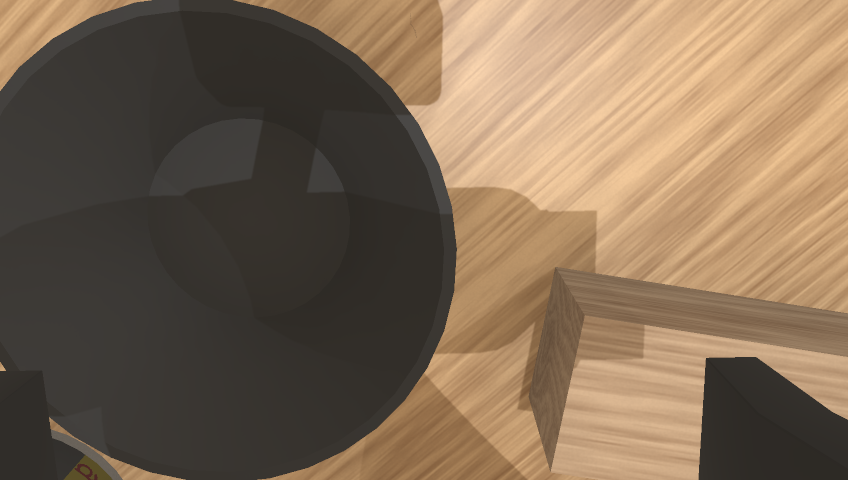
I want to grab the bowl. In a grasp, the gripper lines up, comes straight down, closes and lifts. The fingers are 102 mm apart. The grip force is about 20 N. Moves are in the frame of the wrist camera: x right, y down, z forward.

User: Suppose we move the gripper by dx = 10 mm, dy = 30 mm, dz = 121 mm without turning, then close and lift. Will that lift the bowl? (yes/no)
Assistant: no

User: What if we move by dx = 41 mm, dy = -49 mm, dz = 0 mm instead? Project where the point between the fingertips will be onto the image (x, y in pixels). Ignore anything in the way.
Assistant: (638, 120)

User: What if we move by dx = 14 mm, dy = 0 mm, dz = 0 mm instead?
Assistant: (465, 433)

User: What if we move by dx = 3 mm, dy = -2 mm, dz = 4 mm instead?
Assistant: (392, 413)

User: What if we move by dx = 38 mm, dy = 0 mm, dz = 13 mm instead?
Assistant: (597, 414)

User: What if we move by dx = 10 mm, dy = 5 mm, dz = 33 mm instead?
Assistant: (436, 416)

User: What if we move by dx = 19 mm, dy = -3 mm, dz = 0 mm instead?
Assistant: (494, 415)
